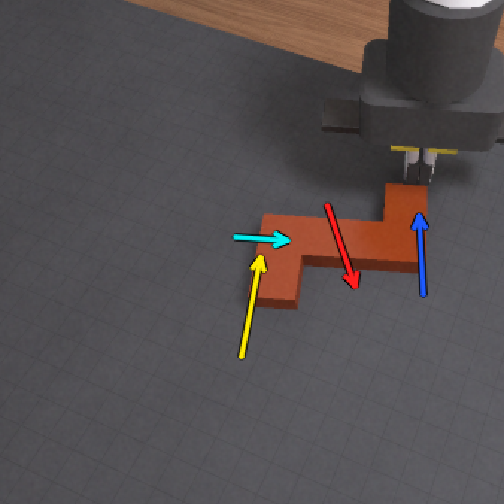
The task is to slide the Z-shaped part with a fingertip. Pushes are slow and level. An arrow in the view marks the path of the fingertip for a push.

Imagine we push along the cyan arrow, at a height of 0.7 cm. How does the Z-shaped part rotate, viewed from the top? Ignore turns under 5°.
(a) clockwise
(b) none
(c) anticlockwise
b
